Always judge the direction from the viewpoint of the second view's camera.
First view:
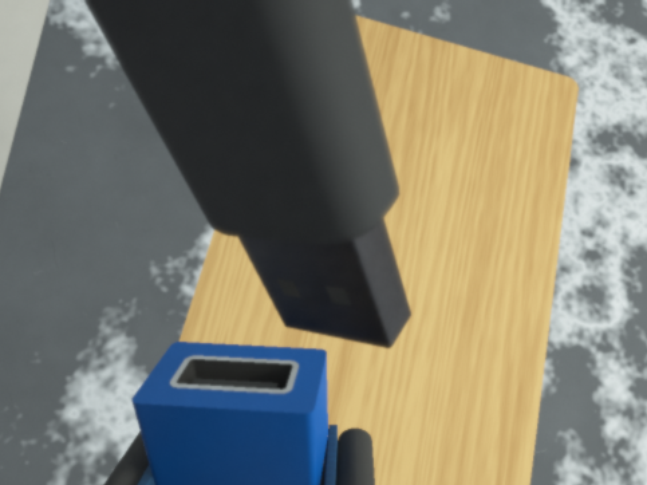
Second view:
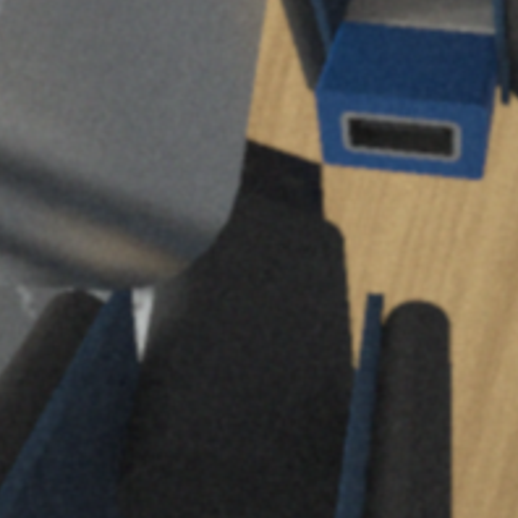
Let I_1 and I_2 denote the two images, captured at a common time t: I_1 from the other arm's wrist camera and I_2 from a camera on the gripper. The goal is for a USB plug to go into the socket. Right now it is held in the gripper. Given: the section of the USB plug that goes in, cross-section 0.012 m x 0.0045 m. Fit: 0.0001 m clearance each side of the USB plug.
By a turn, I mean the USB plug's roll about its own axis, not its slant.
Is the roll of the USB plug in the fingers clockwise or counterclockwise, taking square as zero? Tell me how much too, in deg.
Clockwise, 25°
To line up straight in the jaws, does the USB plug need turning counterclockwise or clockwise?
Counterclockwise
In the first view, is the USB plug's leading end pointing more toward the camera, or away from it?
Away
